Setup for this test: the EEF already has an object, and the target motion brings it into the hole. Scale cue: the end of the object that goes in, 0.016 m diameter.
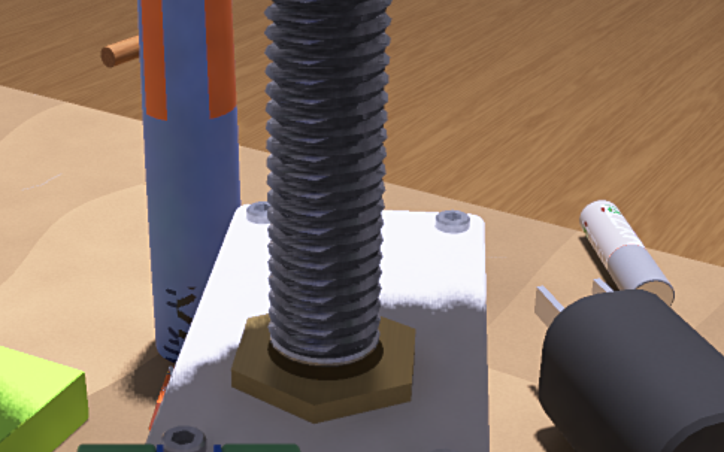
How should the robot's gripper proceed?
It's lined up and straight, so slide it straight in.
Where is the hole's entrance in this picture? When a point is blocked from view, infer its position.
(325, 348)
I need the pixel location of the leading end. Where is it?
(323, 339)
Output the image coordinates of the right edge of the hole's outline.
(383, 349)
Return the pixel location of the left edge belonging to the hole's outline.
(267, 347)
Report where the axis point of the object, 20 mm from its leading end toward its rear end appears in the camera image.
(325, 213)
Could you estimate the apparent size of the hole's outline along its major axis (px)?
116
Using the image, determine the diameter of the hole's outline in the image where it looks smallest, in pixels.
61
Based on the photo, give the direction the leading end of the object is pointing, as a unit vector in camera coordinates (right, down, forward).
[0.05, 0.89, 0.45]
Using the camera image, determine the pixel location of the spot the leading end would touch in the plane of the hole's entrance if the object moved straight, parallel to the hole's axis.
(323, 348)
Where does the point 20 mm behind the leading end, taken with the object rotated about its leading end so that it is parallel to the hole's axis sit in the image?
(324, 213)
